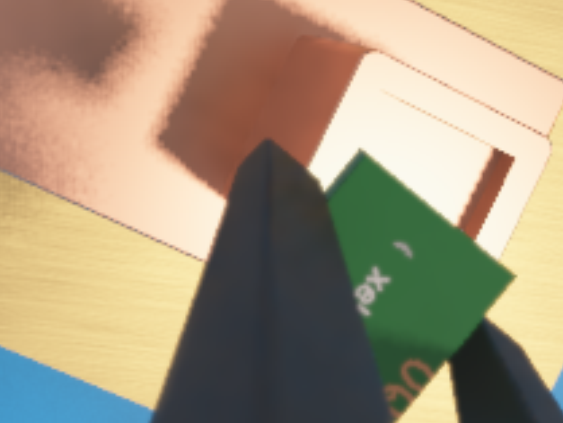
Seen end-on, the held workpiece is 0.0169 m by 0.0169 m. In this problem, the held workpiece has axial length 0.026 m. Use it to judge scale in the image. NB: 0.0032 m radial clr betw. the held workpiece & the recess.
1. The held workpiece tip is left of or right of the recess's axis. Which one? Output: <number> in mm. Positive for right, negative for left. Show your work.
Leading end at [371, 254], recess at [414, 196]
Gap along the axis ≈ 38.4 mm
Pushed straight in, it lands at [292, 191]
Its miss has a component of 122.8 px left
Scale that way ≈ 6.7 px/mm
Offset = 122.8 / 6.7 = 18.3 mm
Final answer: -18.3

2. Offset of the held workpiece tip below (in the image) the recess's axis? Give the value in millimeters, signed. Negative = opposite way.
-1.5

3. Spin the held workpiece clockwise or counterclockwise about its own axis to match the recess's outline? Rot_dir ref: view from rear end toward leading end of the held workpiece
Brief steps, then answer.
Across its leading end, its midline runs from [322, 313] to [419, 195]
Matched to the recess, that would run from [337, 323] to [404, 186]
So it's rolled about 13° clockwise
Final answer: Counterclockwise

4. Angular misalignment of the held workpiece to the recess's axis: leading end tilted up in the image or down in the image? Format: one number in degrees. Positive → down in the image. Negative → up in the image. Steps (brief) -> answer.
Leading end at [371, 254]
20 mm back along its center line: [377, 278]
If it were straight, that would be at [433, 305]
The difference has a component of 27.4 px up in the image
At about 10.54 px/mm, that's 27.4 / 10.54 = 2.6 mm
Its rear end leans asin(2.6 / 20) = 7° that way, so its leading end points down in the image
Final answer: 7

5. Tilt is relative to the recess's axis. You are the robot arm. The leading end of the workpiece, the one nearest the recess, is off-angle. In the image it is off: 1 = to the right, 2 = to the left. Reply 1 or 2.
1

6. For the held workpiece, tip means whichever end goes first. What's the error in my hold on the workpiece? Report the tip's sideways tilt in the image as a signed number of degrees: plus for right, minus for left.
15°
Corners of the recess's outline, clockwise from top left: [381, 89], [516, 157], [447, 299], [310, 235]
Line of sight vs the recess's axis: 22°
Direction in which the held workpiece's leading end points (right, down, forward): [0.07, 0.05, 1.00]
